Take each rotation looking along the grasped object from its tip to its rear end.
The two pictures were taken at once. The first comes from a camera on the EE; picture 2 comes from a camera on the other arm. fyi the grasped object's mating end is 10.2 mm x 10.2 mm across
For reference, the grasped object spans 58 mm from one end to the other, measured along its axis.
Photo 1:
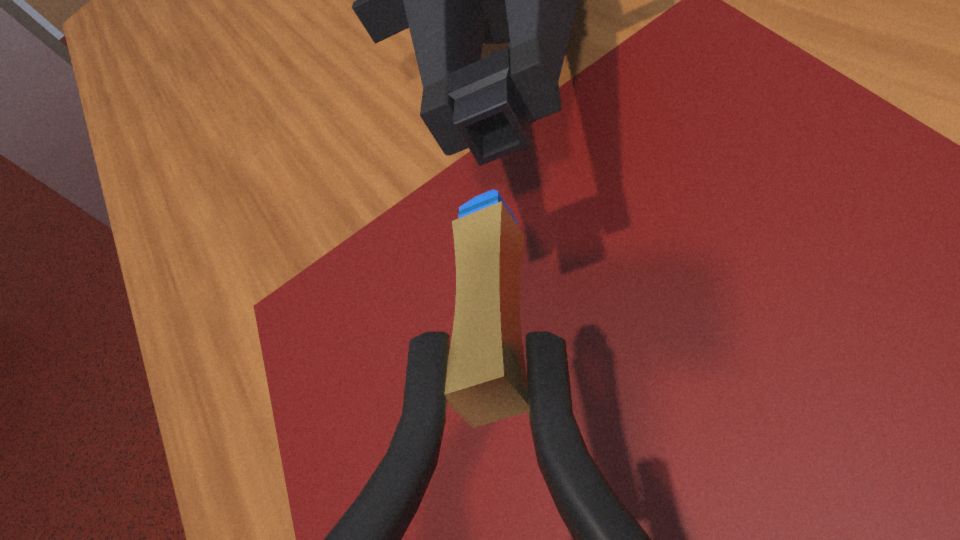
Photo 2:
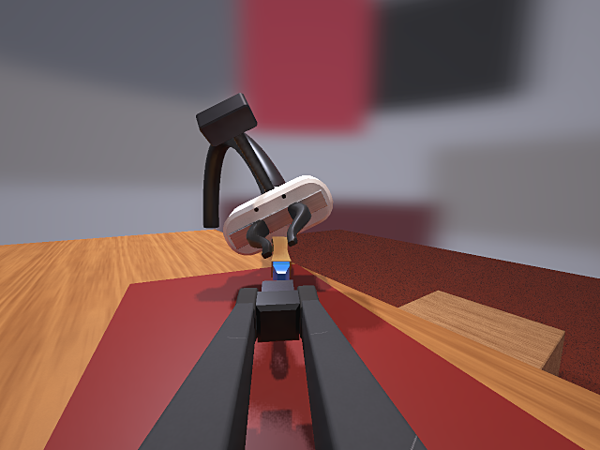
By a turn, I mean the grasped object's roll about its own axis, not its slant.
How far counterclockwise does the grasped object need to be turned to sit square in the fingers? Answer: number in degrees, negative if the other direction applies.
28
